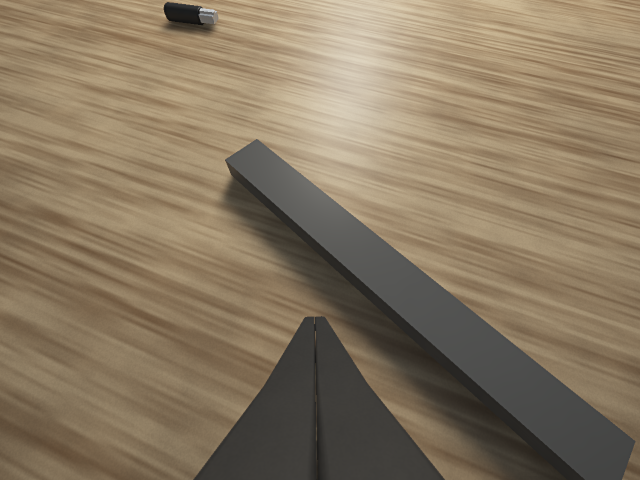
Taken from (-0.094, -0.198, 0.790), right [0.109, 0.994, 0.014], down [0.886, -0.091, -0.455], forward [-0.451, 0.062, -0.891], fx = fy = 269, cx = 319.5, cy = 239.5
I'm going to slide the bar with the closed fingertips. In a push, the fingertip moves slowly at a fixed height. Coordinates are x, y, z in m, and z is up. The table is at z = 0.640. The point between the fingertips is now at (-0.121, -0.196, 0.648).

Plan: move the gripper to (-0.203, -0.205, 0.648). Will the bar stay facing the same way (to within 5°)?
No

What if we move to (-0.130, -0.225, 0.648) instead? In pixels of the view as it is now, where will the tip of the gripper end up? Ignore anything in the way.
(257, 307)

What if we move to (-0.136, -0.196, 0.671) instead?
(311, 276)
